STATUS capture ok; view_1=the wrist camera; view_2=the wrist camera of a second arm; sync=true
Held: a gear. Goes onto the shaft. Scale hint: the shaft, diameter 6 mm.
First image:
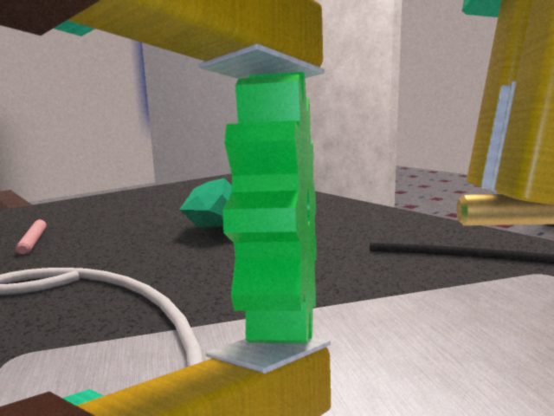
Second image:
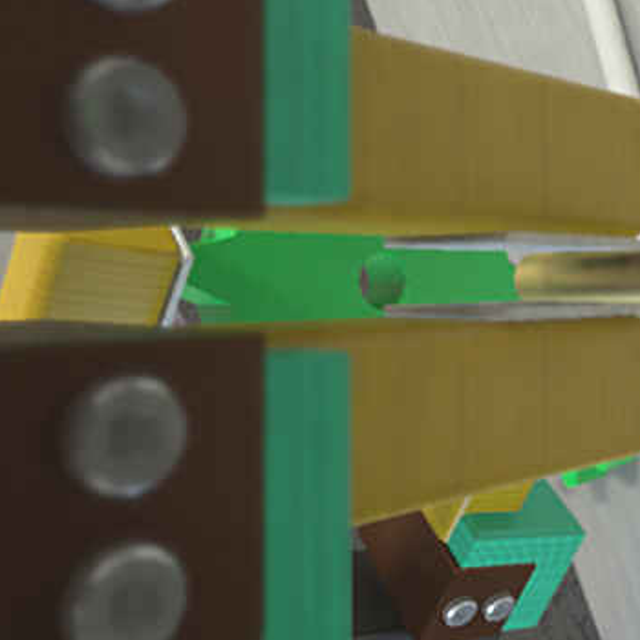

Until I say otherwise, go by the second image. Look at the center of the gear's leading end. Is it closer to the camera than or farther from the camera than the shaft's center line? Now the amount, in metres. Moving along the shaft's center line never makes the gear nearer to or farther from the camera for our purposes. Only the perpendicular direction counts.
0.0012 m closer
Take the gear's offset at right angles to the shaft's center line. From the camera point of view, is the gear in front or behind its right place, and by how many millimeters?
In front, 1.2 mm
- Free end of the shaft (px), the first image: [459, 210]
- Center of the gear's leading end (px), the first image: [308, 207]
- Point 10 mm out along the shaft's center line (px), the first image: [406, 211]
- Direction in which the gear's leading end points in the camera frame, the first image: [0.99, -0.03, -0.13]
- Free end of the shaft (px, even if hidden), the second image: [531, 280]
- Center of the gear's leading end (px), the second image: [384, 280]
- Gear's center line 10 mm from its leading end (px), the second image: [348, 282]
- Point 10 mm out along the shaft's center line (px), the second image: [477, 281]
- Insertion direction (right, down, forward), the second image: [0.66, -0.02, -0.75]
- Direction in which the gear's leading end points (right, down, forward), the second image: [0.66, -0.02, -0.75]
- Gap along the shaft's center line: 0.0293 m
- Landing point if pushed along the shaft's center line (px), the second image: [522, 275]
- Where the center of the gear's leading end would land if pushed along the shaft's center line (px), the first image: [458, 203]
